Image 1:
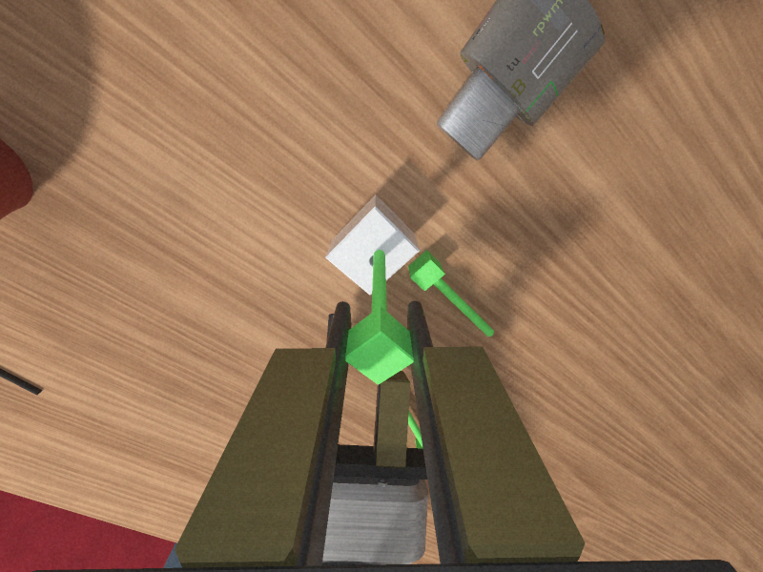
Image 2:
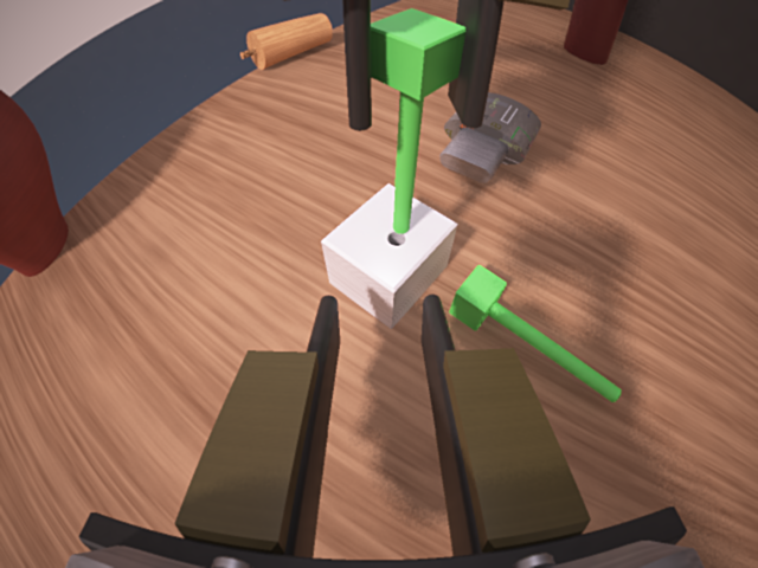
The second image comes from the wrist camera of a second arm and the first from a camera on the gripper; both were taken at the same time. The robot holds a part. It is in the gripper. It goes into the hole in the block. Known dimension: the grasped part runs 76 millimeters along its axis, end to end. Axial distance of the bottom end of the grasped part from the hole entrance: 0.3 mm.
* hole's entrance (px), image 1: [375, 261]
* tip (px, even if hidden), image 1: [379, 254]
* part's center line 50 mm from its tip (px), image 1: [379, 311]
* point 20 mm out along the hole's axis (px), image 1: [375, 278]
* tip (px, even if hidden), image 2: [401, 228]
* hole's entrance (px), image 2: [396, 237]
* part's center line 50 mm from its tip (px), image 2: [410, 114]
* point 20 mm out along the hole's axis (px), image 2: [399, 198]
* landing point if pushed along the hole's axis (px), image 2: [401, 228]
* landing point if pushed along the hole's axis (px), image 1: [379, 254]

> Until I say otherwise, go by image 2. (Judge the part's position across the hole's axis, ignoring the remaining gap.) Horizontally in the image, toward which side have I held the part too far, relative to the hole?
The right.

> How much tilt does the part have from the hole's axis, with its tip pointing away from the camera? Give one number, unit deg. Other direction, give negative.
3.5

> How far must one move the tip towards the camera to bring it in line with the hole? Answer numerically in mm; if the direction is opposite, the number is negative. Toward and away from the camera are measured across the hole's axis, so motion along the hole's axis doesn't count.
4

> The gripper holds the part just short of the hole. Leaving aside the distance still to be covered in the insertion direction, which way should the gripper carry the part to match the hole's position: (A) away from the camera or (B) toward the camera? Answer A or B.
B

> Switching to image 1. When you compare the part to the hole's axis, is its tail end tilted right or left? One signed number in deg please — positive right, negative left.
-0.1
